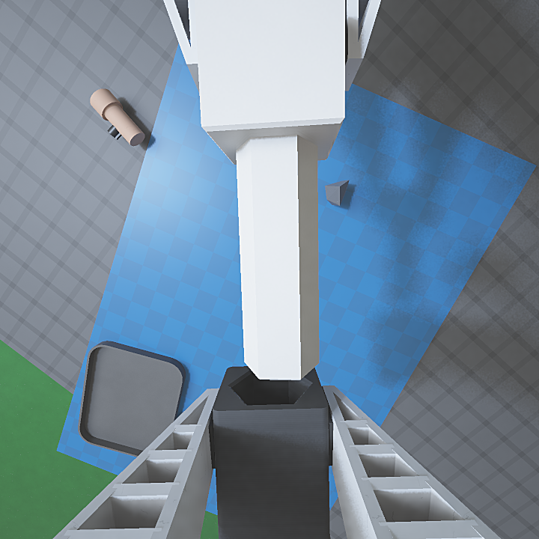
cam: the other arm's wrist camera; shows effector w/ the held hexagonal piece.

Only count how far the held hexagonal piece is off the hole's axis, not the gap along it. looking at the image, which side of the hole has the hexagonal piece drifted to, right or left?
right
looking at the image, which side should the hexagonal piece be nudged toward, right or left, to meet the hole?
left
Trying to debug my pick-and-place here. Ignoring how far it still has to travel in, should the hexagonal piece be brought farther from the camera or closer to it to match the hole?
Closer
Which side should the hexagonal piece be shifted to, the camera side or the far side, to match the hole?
The camera side, 2 mm.
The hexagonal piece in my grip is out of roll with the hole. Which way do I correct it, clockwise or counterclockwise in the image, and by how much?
Counterclockwise, by 5°.
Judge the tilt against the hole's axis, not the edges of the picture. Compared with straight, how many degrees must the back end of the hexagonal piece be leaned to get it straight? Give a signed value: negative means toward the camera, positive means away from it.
+2°
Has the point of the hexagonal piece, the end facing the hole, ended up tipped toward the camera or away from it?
Away from it
